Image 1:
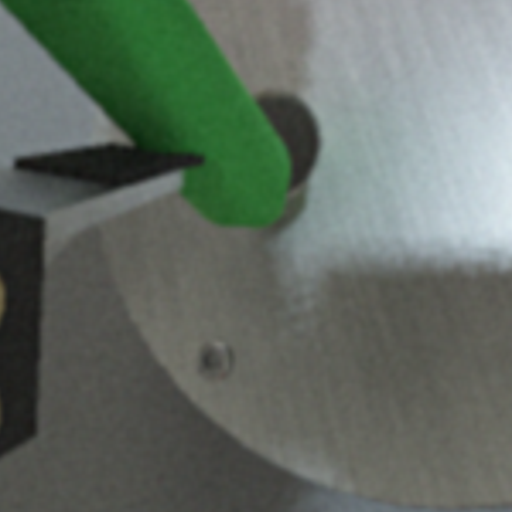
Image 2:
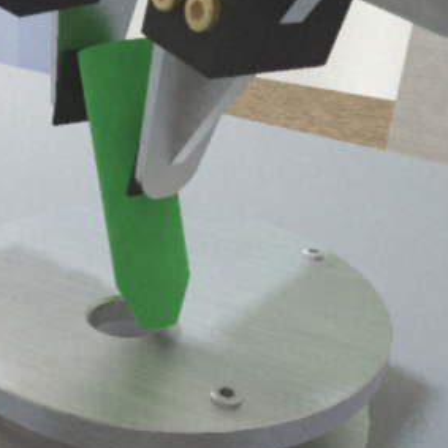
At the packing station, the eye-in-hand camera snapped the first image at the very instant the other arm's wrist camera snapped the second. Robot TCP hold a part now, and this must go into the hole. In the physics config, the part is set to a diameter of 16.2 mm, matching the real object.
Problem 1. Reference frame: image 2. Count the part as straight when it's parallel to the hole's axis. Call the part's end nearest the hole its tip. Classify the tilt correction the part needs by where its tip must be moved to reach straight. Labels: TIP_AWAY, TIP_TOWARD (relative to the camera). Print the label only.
TIP_AWAY
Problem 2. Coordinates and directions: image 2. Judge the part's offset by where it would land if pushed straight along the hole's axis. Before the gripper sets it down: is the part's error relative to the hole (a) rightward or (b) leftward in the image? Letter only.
a
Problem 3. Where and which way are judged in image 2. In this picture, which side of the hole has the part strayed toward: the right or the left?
It has strayed toward the right.
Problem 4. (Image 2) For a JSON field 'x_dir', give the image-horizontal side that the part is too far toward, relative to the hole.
right
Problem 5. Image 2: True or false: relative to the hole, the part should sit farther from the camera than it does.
True
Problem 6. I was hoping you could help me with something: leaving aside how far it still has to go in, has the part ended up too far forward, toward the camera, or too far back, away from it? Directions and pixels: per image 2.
forward
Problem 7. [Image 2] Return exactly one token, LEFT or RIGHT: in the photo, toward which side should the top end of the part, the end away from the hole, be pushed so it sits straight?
RIGHT
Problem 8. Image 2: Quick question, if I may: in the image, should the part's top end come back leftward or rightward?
It should come back 12° rightward.
